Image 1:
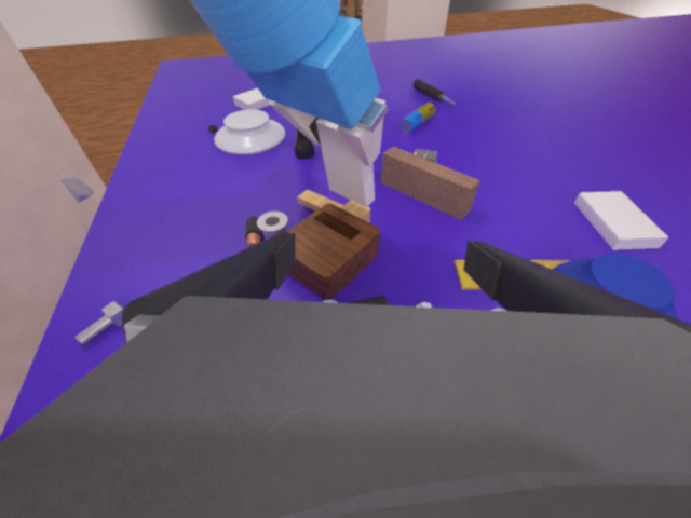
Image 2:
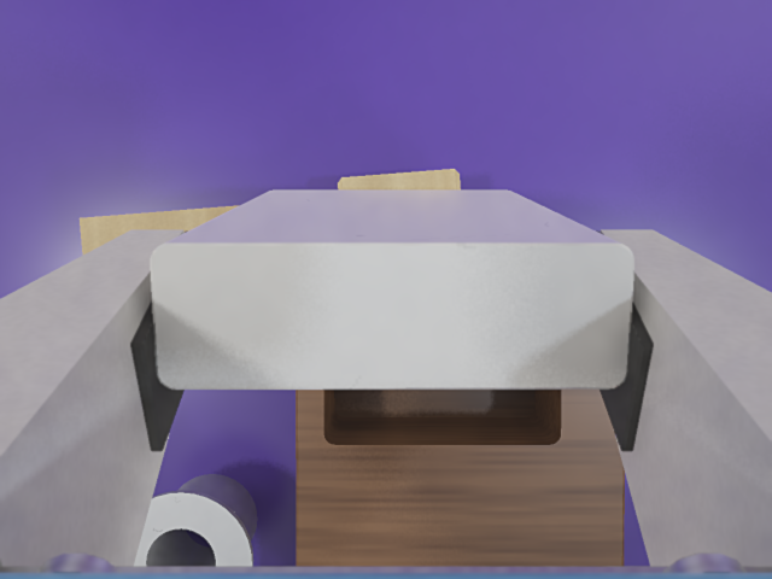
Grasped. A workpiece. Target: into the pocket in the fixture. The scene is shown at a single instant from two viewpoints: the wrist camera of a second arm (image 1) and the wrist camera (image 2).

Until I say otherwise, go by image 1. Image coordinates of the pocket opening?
(336, 224)
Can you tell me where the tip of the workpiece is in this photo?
(351, 193)
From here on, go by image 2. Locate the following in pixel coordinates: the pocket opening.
(442, 406)
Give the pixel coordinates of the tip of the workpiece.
(390, 229)
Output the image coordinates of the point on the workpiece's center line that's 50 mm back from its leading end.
(391, 277)
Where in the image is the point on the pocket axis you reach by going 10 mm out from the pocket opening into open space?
(445, 416)
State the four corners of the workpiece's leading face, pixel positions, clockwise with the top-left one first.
(262, 190), (517, 190), (515, 268), (265, 268)
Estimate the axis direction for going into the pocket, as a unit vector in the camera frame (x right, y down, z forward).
[0.00, -0.03, 1.00]
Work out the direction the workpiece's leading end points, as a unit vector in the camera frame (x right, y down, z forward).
[-0.01, -0.19, 0.98]
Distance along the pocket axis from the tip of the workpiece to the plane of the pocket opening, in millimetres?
10.4 mm
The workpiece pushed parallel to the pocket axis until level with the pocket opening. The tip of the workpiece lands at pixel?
(390, 232)
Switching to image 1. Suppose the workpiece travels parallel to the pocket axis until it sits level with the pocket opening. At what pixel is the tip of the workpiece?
(351, 202)
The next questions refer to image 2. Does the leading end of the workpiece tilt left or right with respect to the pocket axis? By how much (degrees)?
0°
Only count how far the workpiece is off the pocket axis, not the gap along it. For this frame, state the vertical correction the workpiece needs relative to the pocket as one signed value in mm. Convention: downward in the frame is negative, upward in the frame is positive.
-34.3 mm
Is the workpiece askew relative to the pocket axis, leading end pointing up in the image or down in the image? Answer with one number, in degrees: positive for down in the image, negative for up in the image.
-9
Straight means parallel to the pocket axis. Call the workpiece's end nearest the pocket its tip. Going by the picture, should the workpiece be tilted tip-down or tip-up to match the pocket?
tip-down
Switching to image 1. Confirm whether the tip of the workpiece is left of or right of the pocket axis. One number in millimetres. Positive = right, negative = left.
14.7
